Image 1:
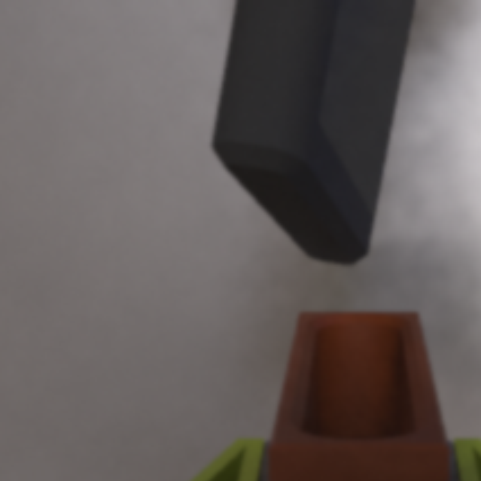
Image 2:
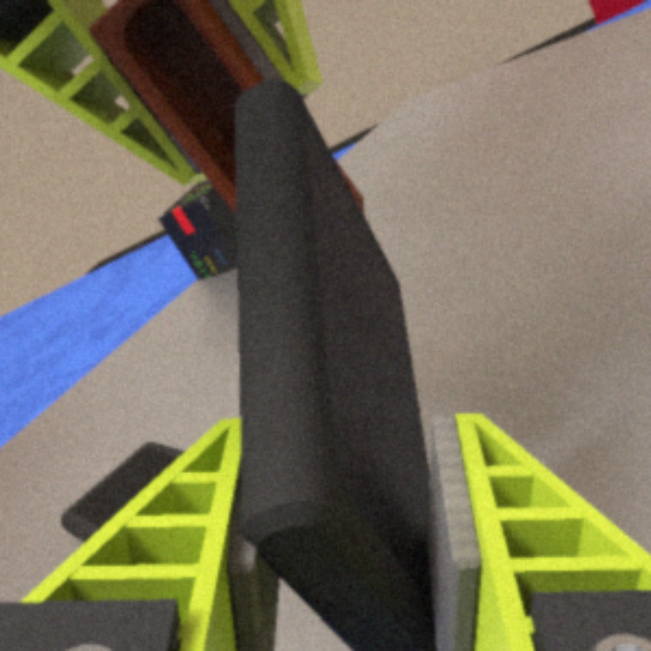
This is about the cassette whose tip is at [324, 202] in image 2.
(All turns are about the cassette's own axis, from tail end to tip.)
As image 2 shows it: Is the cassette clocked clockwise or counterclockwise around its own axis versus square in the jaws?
Counterclockwise
